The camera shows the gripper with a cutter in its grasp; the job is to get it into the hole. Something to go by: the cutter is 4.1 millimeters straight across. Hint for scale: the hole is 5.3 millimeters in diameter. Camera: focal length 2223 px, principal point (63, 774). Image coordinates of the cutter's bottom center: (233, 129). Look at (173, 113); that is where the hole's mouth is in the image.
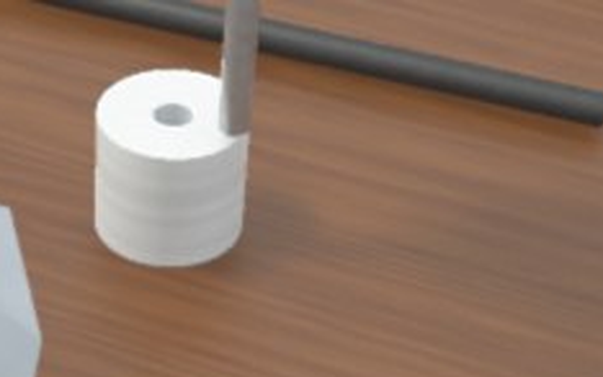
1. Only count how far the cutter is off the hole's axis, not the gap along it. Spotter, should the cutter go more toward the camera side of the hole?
No
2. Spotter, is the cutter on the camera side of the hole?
Yes
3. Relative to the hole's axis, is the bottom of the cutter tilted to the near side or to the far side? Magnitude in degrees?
0 deg
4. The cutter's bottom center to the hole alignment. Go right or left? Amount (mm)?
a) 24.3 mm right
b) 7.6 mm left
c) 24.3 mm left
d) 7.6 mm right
b
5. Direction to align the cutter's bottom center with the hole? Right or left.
left
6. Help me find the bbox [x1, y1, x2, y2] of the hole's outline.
[152, 101, 194, 125]
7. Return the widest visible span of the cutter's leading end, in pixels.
26 px
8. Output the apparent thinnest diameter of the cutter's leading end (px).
15 px
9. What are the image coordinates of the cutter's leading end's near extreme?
(233, 137)
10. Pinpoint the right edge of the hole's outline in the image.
(194, 114)
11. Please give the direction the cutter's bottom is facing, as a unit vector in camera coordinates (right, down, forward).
[-0.01, 0.64, 0.77]
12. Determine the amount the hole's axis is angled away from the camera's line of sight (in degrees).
57 deg
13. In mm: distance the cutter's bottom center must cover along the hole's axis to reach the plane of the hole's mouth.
1.3 mm
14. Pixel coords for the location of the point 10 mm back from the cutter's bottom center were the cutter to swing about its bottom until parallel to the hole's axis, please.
(238, 58)
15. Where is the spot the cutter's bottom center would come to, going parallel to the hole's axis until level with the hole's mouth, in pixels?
(232, 138)
